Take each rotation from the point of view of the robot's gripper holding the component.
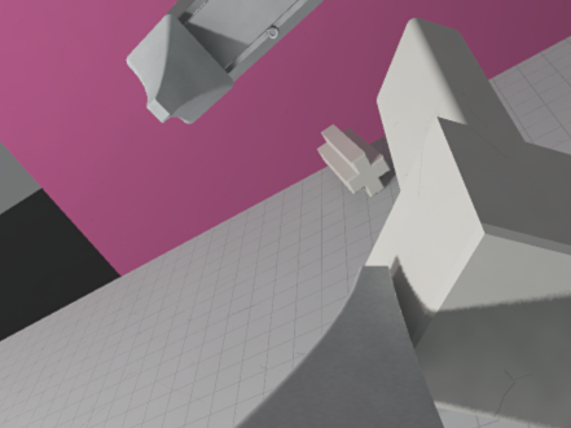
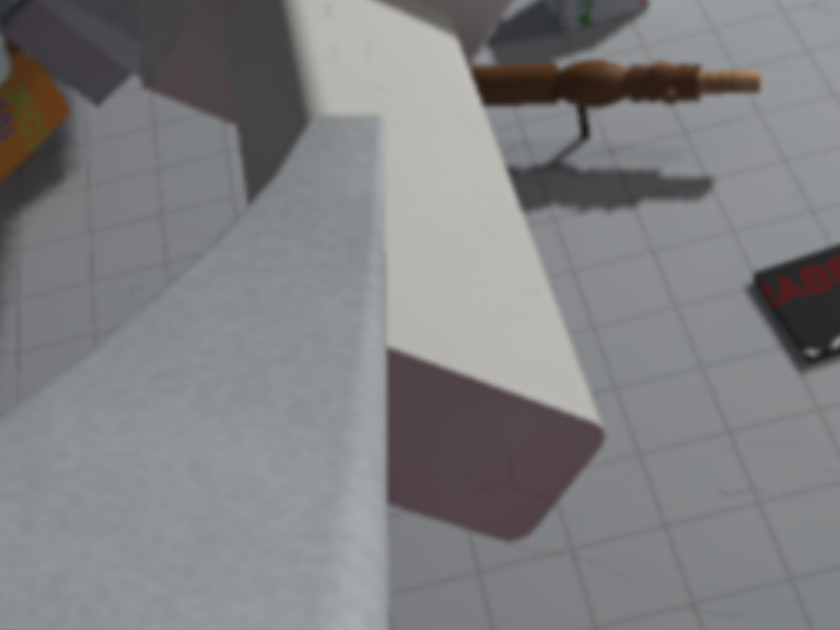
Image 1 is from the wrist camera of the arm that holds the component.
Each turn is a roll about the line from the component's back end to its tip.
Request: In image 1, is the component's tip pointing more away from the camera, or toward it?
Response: away

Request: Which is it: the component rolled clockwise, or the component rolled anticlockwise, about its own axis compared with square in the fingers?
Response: clockwise

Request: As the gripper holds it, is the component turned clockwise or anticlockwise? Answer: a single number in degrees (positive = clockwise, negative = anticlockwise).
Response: 16
